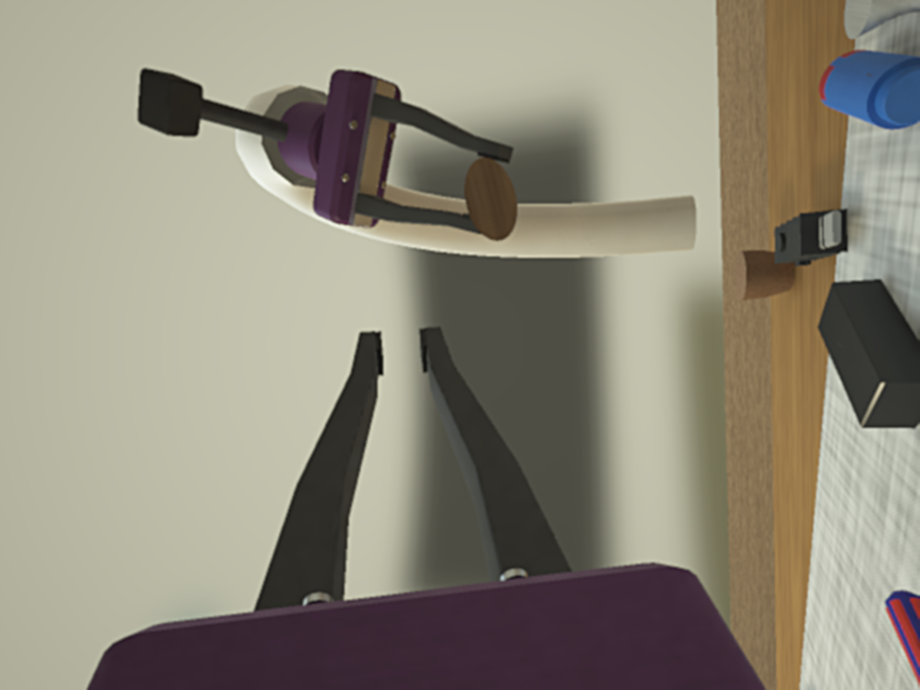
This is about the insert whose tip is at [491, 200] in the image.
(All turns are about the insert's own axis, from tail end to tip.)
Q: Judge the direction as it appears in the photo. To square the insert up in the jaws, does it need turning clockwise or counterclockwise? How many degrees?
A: 30° clockwise

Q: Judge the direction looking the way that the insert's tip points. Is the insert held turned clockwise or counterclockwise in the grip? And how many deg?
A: 30° clockwise

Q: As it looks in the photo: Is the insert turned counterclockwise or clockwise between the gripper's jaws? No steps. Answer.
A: counterclockwise
